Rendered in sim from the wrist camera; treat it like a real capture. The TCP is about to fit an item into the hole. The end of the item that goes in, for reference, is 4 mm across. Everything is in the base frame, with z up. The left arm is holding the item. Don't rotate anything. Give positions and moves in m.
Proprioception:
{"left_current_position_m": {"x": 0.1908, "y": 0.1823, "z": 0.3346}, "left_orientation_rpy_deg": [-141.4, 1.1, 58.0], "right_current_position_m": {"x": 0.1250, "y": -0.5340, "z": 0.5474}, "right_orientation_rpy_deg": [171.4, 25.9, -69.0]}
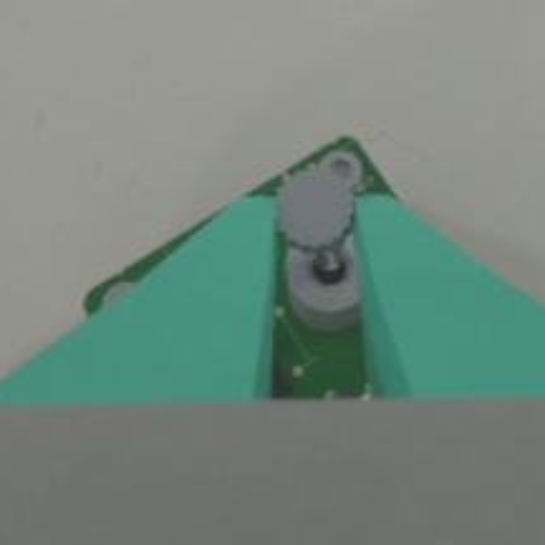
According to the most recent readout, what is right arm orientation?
[171.4, 25.9, -69.0]

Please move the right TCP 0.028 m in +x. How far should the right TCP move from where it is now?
{"x": 0.0280, "y": 0.0000, "z": 0.0000}
